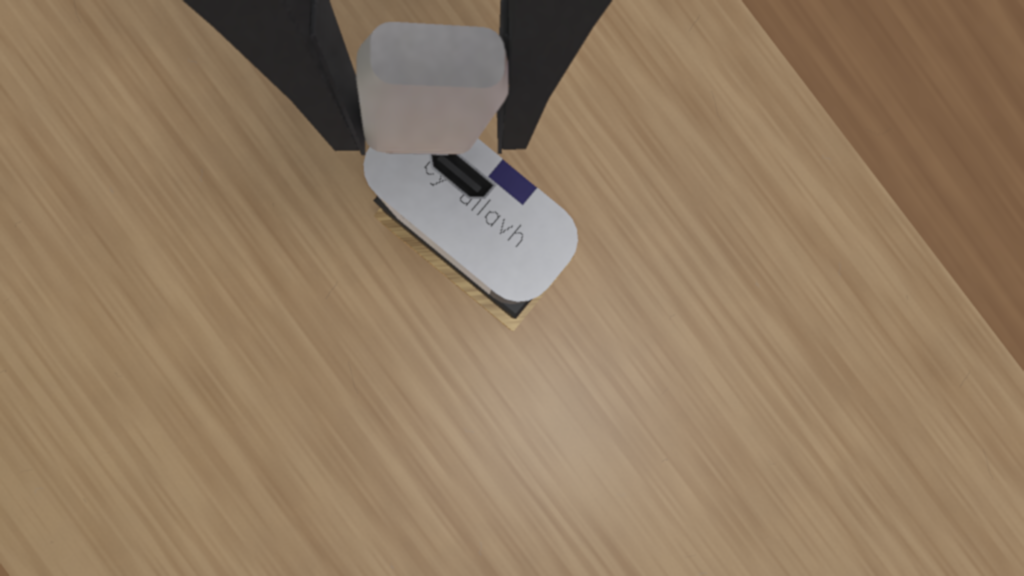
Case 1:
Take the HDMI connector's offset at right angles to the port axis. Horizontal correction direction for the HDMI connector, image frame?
right
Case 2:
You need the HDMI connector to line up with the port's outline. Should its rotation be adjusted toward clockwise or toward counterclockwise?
It should be adjusted toward clockwise.
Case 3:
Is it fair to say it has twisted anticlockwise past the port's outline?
Yes
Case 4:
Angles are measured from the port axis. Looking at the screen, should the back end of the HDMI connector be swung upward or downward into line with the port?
upward
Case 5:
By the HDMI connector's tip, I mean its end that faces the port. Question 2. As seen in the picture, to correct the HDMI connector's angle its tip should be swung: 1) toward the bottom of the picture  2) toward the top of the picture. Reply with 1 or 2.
1
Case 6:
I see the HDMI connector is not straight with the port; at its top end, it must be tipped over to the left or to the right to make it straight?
It must be tipped to the left.
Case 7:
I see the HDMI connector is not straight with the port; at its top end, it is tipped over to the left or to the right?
It is tipped to the right.
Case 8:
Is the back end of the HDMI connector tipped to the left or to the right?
right
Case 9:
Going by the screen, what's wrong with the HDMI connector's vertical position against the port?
It's low
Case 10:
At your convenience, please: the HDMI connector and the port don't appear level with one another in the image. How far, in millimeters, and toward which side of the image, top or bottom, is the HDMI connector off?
Toward the bottom, 2 mm
